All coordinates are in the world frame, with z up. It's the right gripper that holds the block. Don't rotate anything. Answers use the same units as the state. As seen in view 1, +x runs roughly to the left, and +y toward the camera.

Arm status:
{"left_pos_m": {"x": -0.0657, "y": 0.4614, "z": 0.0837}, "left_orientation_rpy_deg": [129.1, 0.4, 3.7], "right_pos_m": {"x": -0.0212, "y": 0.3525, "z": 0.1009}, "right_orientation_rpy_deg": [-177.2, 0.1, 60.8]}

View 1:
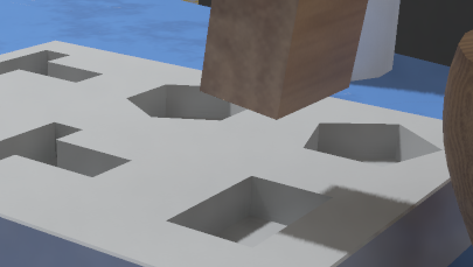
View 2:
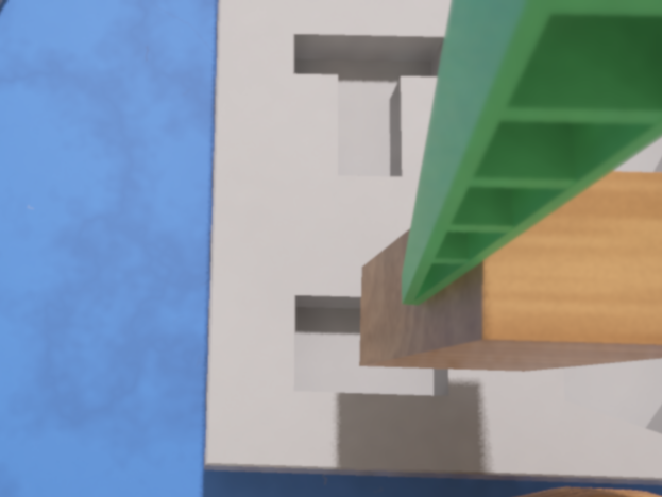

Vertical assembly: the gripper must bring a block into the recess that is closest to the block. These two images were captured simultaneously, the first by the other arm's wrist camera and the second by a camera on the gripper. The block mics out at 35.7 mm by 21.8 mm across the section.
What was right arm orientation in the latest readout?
[-177.2, 0.1, 60.8]
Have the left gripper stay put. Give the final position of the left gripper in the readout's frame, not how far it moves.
{"x": -0.0657, "y": 0.4614, "z": 0.0837}
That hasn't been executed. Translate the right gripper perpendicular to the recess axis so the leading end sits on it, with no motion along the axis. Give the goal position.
{"x": -0.0168, "y": 0.3600, "z": 0.1009}
